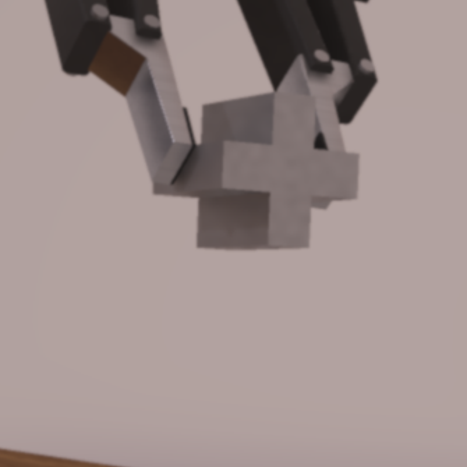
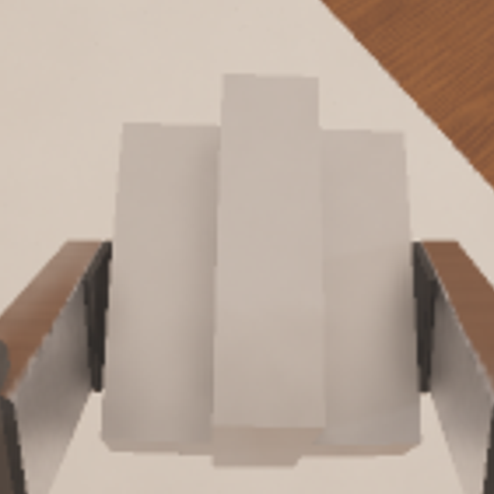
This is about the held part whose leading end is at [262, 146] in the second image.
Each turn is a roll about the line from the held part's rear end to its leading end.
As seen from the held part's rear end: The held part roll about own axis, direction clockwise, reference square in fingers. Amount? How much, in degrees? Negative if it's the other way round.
4
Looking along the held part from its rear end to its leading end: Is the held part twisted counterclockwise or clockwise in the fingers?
clockwise
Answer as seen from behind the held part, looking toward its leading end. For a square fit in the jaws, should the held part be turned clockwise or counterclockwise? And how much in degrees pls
counterclockwise, 4°
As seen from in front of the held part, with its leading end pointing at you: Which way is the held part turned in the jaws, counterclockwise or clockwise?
counterclockwise
